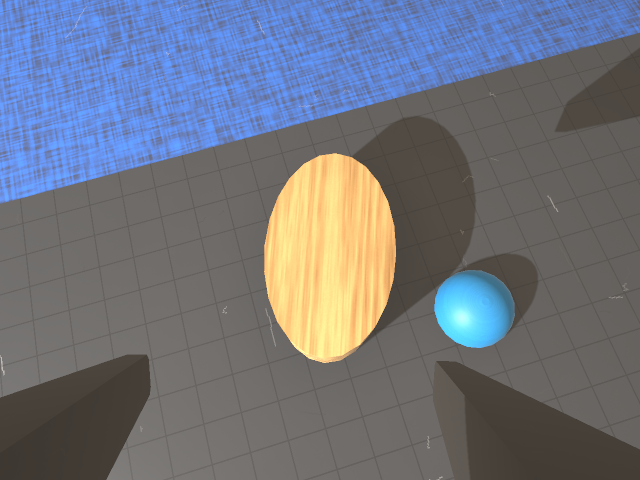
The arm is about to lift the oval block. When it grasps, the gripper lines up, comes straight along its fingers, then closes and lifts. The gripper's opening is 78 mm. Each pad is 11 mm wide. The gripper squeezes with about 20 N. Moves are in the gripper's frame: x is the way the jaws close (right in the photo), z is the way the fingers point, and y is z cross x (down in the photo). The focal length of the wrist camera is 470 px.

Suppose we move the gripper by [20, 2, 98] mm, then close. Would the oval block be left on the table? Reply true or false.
true

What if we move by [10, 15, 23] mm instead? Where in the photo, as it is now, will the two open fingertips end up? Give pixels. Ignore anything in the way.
[208, 380] and [445, 386]

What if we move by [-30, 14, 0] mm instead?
[47, 416] and [322, 423]
